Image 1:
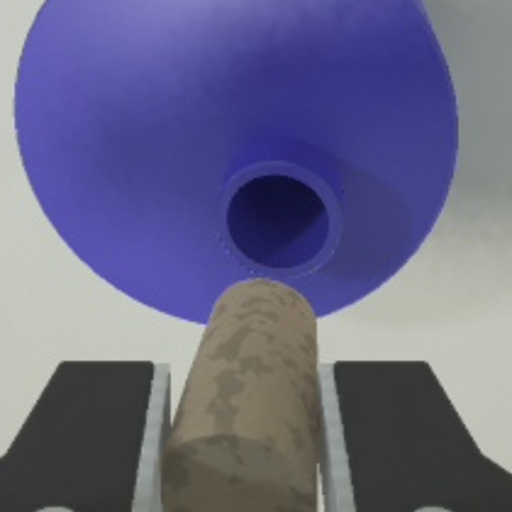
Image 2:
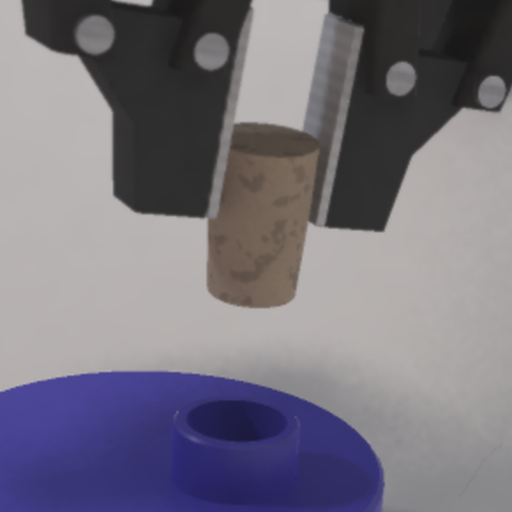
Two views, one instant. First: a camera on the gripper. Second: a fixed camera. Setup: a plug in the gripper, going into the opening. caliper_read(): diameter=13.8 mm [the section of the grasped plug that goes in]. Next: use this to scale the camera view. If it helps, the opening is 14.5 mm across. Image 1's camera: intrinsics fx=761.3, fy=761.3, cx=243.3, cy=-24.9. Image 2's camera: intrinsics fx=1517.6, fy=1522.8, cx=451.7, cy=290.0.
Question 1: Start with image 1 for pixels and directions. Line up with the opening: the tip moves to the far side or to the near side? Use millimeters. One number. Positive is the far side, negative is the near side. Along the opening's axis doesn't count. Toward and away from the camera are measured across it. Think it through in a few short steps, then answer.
Image 1: tip at [263, 323], opening at [277, 222]
Image 2: tip at [251, 290], opening at [237, 420]
Let g be the gap along the axis, d the offset away from image 1's camera, and s the offset to the right in image 1
s ≈ 0.4 mm
In image 1 it looks 11.3 mm out along the axis: 0.5 g + 0.86 d = 11.3
In image 2 it looks 18.1 mm out along the axis: 0.91 g - 0.39 d + 0.12 s = 18.1
Solving: g = 20.4 mm, d = 1.3 mm
Answer: -1.3
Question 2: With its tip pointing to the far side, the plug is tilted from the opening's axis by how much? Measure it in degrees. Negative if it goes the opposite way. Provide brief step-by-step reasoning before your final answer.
Tip at [263, 323]
20 mm back along its center line: [237, 480]
If it were straight, that would be at [240, 468]
The difference has a component of 13.0 px to the far side
At about 9.19 px/mm, that's 13.0 / 9.19 = 1.4 mm
Its tail end leans asin(1.4 / 20) = 4° that way, so its tip points to the near side
Answer: -4
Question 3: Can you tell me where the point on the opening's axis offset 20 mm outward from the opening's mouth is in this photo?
[261, 312]
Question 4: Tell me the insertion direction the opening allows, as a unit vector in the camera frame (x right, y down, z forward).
[0.13, -0.21, 0.97]
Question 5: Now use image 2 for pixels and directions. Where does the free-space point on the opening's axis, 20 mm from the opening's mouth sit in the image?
[245, 289]
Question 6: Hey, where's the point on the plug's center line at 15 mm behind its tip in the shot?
[260, 188]
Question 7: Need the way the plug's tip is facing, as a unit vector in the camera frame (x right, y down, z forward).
[-0.13, 0.92, 0.38]
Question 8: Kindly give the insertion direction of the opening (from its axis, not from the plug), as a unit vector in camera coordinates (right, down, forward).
[-0.11, 0.94, 0.32]
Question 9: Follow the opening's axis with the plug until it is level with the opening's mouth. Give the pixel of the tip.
[242, 423]
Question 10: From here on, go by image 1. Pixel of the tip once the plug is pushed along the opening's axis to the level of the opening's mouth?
[279, 230]
